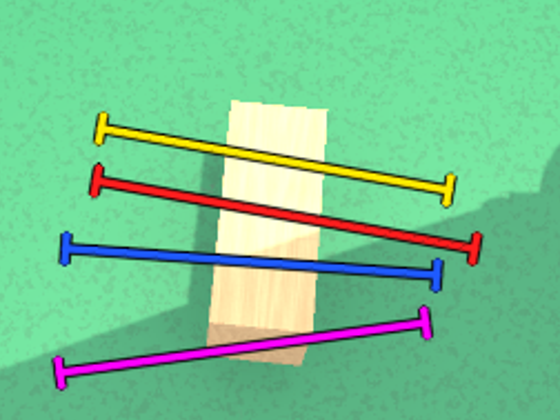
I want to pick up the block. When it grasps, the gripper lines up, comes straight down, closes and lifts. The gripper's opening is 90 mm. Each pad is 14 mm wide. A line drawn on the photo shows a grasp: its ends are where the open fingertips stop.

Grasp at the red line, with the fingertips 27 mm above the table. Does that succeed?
No.
